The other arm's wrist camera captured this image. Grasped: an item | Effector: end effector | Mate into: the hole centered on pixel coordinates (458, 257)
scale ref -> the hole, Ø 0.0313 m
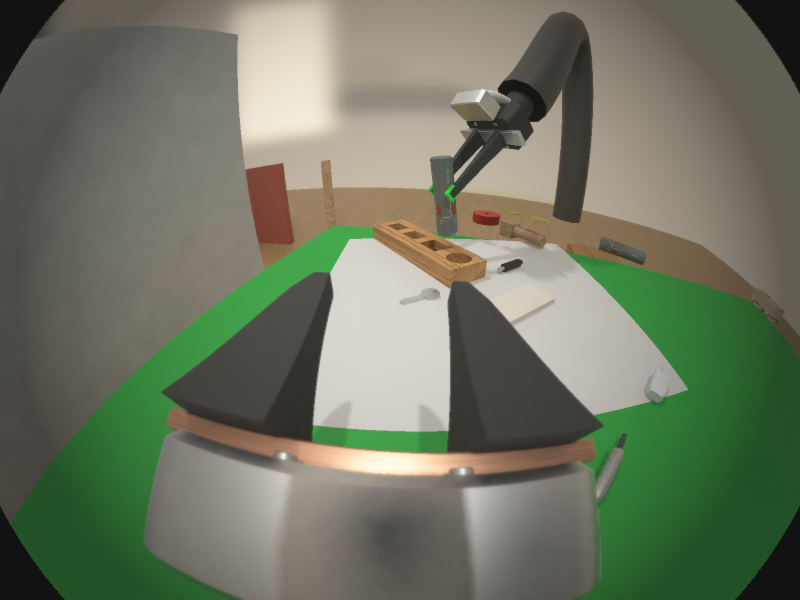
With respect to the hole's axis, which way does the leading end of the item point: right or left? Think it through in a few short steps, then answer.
Leading end at [447, 232]
50 mm back along its center line: [444, 194]
If it were straight, that would be at [449, 193]
The difference has a component of 4.7 px left
At about 0.84 px/mm, that's 4.7 / 0.84 = 5.6 mm
Its top leans asin(5.6 / 50) = 6° that way, so its leading end points right
So: right
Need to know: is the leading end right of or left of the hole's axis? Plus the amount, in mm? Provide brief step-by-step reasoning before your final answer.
Leading end at [447, 232], hole at [458, 257]
Gap along the axis ≈ 20.8 mm
Pushed straight in, it lands at [446, 248]
Its miss has a component of 12.8 px left
Scale that way ≈ 0.81 px/mm
Offset = 12.8 / 0.81 = 15.8 mm
So: left, 15.8 mm
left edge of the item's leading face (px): [438, 233]
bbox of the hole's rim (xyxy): [445, 252, 471, 263]
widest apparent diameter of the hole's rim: 26 px
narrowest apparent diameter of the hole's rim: 10 px
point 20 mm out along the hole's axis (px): [460, 242]
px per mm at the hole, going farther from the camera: 0.3
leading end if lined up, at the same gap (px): [460, 241]
